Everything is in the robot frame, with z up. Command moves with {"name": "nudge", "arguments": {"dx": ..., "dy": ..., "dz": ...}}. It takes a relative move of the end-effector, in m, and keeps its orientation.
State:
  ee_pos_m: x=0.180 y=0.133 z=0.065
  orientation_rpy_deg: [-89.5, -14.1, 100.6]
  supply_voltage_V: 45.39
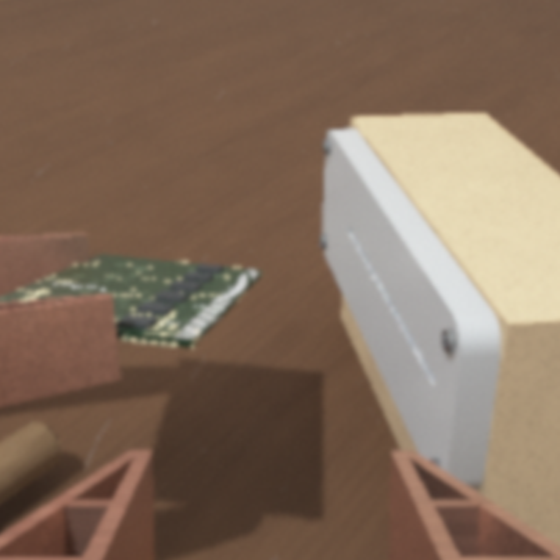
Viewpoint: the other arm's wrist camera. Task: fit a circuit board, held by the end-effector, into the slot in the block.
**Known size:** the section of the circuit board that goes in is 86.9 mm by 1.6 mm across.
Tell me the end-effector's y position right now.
0.133
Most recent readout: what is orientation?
[-89.5, -14.1, 100.6]
